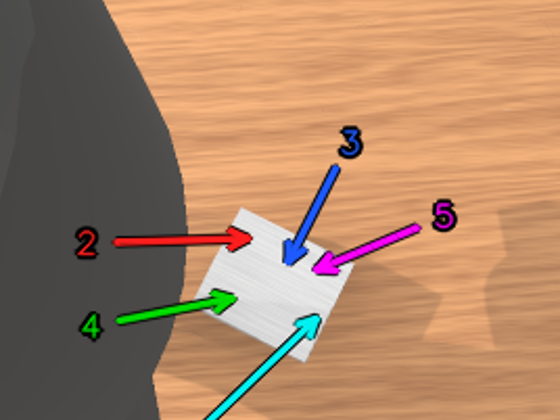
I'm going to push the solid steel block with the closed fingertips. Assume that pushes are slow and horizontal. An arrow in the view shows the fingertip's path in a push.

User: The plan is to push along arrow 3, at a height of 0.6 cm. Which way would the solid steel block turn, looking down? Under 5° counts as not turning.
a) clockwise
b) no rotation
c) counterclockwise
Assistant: b
